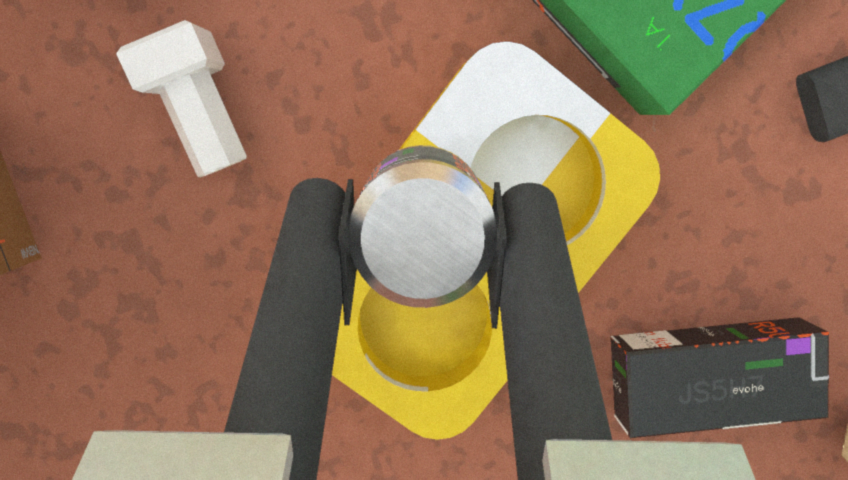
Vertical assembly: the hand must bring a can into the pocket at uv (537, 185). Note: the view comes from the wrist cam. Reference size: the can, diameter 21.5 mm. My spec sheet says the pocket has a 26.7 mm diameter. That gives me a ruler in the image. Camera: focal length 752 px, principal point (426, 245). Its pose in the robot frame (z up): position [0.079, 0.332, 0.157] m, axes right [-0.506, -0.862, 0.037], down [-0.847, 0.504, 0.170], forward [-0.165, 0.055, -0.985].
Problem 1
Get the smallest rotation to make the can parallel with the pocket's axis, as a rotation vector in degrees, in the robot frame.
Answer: [3, 2, 0]
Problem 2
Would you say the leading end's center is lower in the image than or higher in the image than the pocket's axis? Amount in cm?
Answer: 0.25 cm lower
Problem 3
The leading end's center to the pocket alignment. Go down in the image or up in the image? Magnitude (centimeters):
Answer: 0.25 cm up
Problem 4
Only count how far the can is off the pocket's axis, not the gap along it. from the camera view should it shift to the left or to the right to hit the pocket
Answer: to the right
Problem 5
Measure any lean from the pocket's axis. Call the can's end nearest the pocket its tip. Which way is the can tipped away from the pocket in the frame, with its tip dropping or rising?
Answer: rising
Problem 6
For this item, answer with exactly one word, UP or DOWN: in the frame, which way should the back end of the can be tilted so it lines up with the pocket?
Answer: UP
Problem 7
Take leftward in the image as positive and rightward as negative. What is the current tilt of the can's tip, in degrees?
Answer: -1.9°
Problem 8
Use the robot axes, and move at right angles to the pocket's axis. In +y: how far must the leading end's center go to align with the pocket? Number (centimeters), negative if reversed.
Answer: -2.05
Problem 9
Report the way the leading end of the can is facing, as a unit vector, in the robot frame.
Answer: [0.03, -0.06, -1.00]
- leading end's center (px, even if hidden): (422, 204)
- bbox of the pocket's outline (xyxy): [467, 114, 605, 253]
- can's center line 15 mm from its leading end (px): (422, 220)
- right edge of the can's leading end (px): (471, 204)
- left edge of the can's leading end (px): (374, 204)
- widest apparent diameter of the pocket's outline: 140 px
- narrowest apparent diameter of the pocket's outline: 135 px
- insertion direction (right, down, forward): [-0.04, -0.17, 0.98]
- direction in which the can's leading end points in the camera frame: [0.00, -0.23, 0.97]
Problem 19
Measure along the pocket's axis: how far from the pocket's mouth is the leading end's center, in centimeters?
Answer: Hard to tell when looking along the axis: roughly 0.20 to 1.70 cm. A look from the side would settle it.
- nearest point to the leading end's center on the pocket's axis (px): (546, 189)
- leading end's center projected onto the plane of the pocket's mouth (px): (421, 198)
